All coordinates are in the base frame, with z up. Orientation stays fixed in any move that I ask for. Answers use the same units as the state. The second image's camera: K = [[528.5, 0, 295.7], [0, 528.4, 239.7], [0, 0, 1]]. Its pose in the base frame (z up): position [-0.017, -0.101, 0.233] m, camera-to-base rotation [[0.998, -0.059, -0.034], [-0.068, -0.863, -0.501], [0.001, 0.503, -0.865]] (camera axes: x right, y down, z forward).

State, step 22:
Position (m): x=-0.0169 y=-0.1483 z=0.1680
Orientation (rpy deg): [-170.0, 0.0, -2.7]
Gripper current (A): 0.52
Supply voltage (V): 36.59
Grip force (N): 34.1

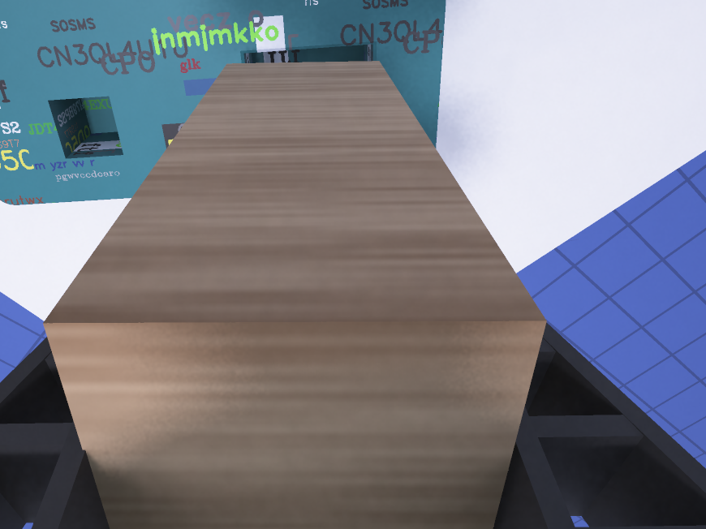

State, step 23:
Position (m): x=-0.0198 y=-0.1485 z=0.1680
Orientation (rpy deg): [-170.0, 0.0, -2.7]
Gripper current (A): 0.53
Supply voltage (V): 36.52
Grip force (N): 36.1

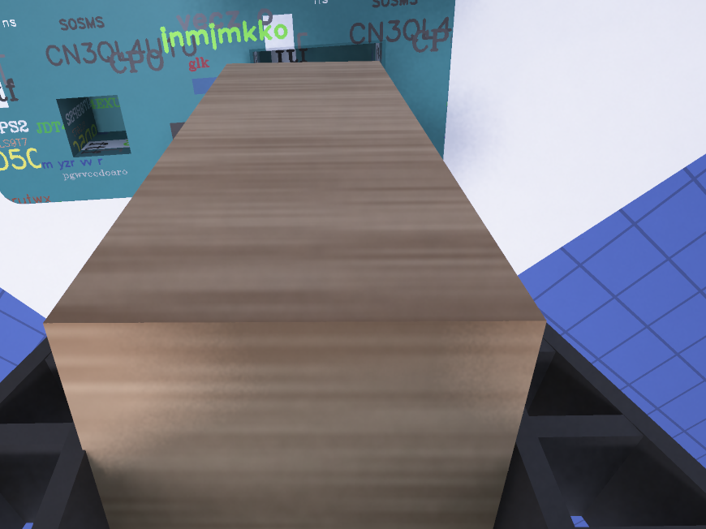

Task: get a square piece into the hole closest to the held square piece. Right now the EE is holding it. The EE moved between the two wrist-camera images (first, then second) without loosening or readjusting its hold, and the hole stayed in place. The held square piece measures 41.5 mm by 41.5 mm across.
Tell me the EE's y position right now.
-0.1485 m
